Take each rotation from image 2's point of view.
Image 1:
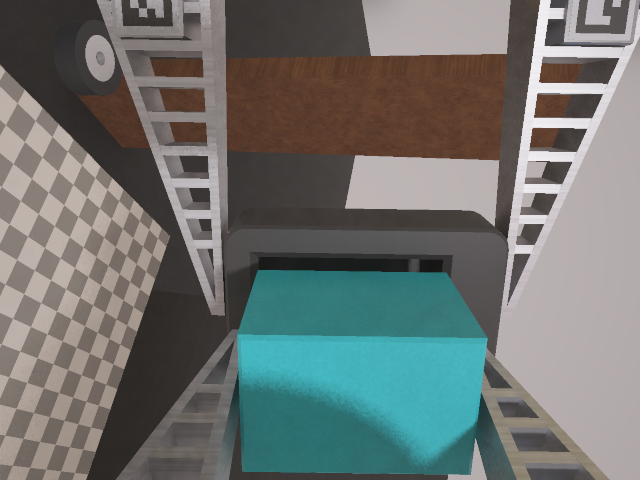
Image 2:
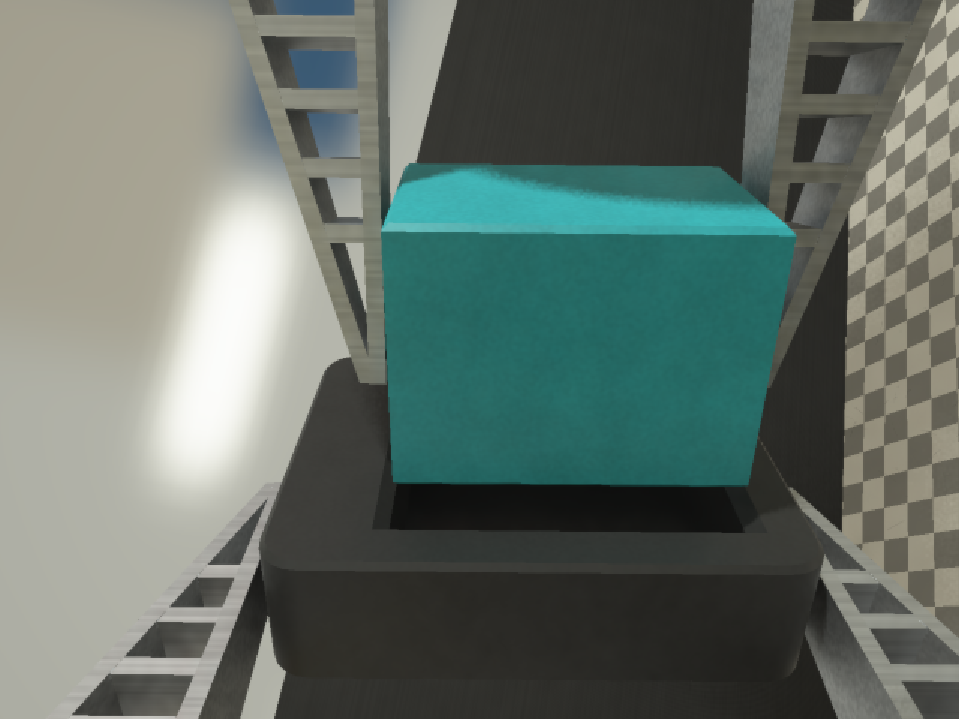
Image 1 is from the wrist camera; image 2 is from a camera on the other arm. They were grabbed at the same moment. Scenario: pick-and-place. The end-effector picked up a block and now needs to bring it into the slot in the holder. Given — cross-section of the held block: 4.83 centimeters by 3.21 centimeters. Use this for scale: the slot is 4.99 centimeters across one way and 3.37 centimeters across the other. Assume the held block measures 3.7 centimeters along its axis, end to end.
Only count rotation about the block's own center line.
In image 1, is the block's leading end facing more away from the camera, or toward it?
Away
